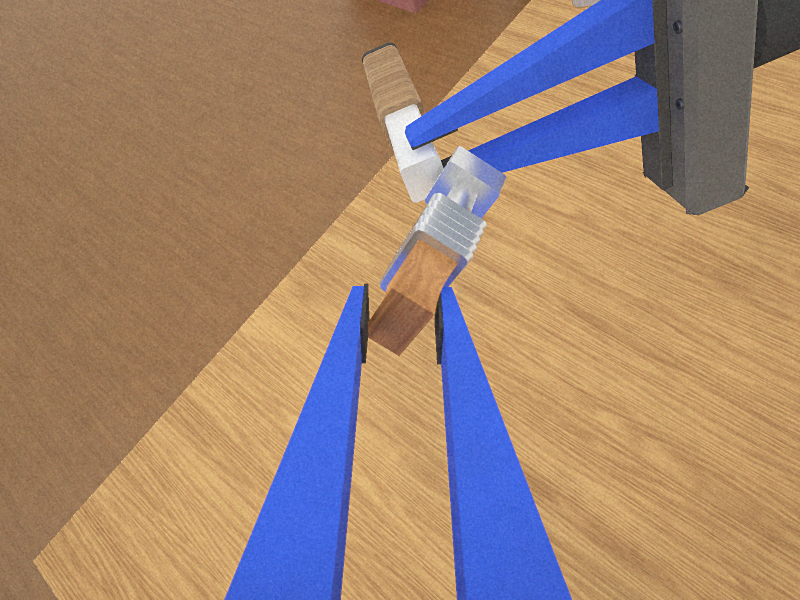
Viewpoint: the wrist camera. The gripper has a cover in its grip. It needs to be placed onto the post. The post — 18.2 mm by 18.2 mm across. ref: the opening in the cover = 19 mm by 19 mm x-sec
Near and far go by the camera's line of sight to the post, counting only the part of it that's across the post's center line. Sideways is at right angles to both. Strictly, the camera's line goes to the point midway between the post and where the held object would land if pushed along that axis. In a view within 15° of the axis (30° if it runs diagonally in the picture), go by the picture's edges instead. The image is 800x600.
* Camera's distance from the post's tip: 24.7 cm
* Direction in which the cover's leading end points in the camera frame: [0.35, -0.66, 0.66]
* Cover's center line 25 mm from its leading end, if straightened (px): [484, 211]
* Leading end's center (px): [469, 181]
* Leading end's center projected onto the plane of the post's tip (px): [464, 170]
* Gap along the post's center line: 9.8 mm
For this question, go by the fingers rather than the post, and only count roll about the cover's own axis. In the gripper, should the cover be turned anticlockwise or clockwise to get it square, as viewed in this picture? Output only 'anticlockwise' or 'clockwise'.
anticlockwise
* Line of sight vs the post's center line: 29 degrees
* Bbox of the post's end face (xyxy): [399, 154, 450, 204]
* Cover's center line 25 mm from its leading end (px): [452, 213]
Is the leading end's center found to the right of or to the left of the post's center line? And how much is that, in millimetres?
Right, 17.1 mm
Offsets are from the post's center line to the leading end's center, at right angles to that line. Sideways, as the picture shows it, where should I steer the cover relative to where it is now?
Further left
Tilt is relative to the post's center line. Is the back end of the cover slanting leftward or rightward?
It slants leftward.
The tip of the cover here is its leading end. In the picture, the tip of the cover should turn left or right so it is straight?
left
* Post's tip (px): [425, 179]
